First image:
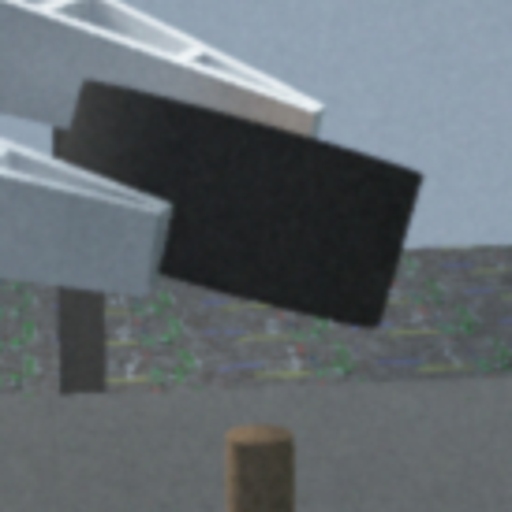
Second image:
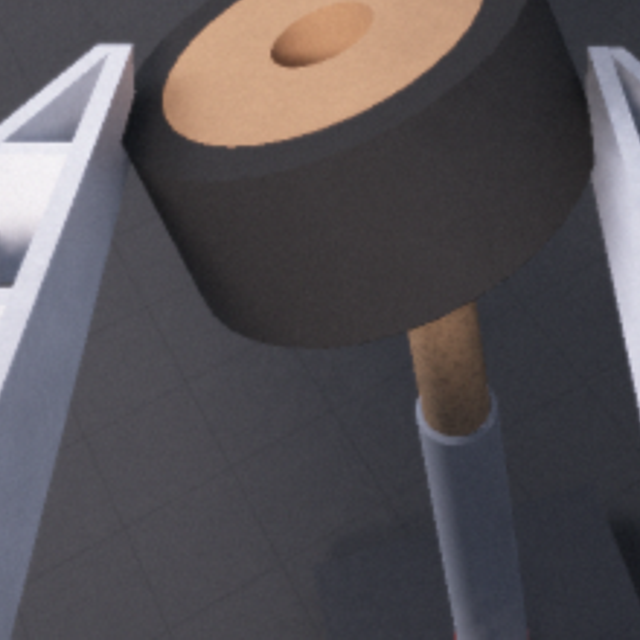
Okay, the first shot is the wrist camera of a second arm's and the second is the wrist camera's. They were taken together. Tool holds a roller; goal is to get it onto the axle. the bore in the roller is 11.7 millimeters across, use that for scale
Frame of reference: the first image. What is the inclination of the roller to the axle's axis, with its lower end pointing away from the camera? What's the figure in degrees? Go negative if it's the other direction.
-9

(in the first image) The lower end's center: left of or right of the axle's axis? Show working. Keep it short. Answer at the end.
Lower end at (208, 281), axle at (259, 434)
Gap along the axis ≈ 19.6 mm
Pushed straight on, it lands at (211, 424)
Its miss has a component of 48.2 px left
Scale that way ≈ 7.61 px/mm
Offset = 48.2 / 7.61 = 6.3 mm
Answer: left

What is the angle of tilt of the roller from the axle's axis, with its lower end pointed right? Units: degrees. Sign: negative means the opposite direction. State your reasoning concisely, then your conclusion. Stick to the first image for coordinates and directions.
Lower end at (208, 281)
20 mm back along its center line: (250, 135)
If it were straight, that would be at (205, 131)
The difference has a component of 44.8 px right
At about 7.68 px/mm, that's 44.8 / 7.68 = 5.8 mm
Its tail end leans asin(5.8 / 20) = 17° that way, so its lower end points left
Answer: -17

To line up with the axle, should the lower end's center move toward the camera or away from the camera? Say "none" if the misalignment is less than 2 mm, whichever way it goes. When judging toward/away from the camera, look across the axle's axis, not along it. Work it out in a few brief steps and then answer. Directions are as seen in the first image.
The first image: lower end at (208, 281), axle at (259, 434)
The second image: lower end at (395, 193), axle at (432, 254)
Let g be the gap along the axis, d the offset away from the first image's camera, and s the offset to the right in the first image
s ≈ -6.3 mm
In the first image it looks 20.2 mm out along the axis: 0.96 g + 0.27 d = 20.2
In the second image it looks -2.9 mm across the axis (right is positive): -0.95 d - 0.31 s = -2.9
Solving: g = 19.6 mm, d = 5.1 mm
Answer: toward
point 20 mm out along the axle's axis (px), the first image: (257, 284)
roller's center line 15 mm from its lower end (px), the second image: (343, 80)
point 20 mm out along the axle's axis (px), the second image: (413, 135)
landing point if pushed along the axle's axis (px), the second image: (415, 310)

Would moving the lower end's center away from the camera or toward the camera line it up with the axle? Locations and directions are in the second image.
away

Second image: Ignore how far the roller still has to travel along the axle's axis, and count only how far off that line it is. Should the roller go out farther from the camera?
Yes
